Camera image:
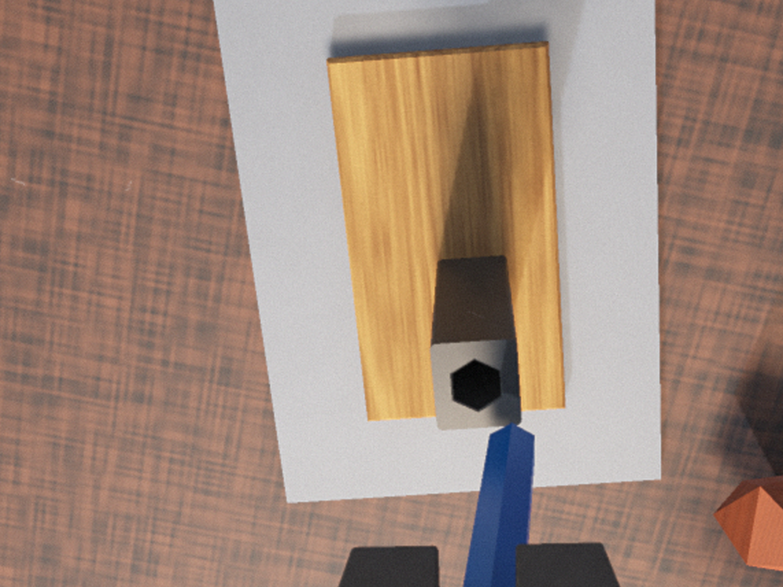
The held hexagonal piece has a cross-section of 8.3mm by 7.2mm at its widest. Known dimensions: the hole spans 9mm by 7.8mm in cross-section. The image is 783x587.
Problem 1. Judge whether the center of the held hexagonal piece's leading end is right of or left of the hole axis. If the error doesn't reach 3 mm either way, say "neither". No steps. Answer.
right
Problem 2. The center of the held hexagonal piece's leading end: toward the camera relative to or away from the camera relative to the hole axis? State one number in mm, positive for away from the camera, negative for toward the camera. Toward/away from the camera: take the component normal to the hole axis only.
+8.7
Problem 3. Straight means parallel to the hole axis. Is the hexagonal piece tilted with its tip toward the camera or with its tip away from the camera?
It's tilted 3° with its tip away from the camera.
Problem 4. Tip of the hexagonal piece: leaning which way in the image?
Right
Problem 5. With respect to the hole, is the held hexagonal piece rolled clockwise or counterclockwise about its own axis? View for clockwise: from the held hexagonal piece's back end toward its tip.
clockwise
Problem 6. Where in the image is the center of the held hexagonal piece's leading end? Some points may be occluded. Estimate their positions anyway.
(512, 446)
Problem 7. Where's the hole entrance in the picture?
(476, 385)
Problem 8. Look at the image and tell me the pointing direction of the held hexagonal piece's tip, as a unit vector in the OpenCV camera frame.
[0.10, -0.30, 0.95]
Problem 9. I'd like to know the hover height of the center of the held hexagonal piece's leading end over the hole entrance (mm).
5.1 mm
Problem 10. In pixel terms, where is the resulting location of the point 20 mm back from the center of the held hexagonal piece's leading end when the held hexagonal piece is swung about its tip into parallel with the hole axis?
(518, 511)
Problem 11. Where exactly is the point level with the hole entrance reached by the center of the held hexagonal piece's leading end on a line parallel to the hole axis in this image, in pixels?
(510, 432)
